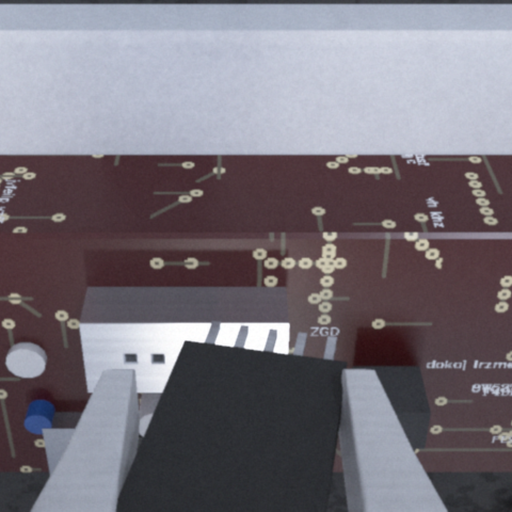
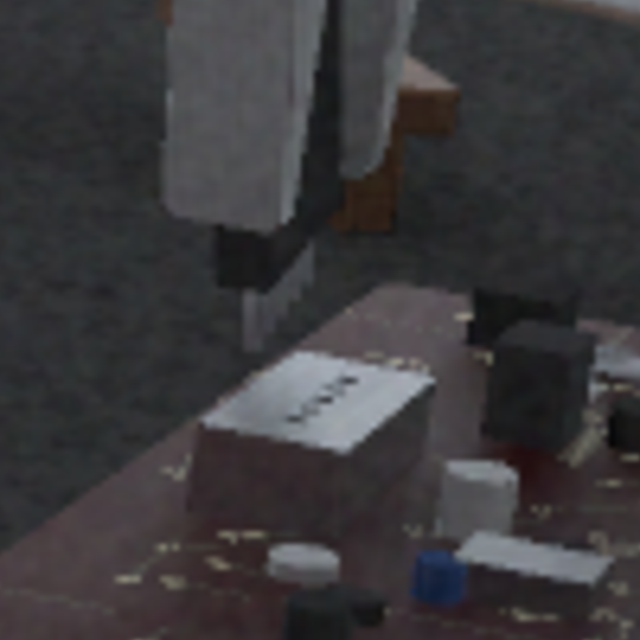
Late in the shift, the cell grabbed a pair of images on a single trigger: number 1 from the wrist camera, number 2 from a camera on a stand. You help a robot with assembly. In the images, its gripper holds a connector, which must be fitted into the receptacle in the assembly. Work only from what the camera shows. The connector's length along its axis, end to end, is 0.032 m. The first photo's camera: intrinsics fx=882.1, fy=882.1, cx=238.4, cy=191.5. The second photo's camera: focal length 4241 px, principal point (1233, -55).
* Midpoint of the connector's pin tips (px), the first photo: (273, 332)
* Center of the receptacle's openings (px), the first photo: (185, 359)
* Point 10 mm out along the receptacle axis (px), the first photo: (181, 418)
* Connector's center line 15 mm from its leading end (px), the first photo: (249, 418)
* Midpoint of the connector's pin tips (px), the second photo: (280, 315)
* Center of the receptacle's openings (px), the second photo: (321, 399)
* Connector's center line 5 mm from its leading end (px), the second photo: (280, 260)
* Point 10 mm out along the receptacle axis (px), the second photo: (339, 278)
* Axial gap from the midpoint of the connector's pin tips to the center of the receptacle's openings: 3.2 mm
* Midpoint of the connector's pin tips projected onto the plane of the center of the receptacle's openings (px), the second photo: (274, 352)
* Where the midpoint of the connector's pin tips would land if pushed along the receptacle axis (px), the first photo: (272, 314)
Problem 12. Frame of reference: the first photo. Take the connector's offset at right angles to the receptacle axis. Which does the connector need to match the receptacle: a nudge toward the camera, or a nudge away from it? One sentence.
It needs a nudge away from the camera.
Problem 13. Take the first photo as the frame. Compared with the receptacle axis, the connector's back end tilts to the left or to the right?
Left
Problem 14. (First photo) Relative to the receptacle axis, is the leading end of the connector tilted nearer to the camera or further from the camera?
Further
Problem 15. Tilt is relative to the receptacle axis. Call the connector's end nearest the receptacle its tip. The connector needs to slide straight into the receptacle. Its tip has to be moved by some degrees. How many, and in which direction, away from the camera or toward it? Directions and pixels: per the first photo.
4 degrees, toward the camera.
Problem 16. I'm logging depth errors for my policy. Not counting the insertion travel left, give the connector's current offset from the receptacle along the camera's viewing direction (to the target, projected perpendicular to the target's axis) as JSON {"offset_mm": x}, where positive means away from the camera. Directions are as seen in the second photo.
{"offset_mm": 12.4}
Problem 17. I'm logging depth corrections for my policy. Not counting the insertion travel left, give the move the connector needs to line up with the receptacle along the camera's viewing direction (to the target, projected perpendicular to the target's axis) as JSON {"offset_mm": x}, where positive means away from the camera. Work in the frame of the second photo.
{"offset_mm": -12.4}
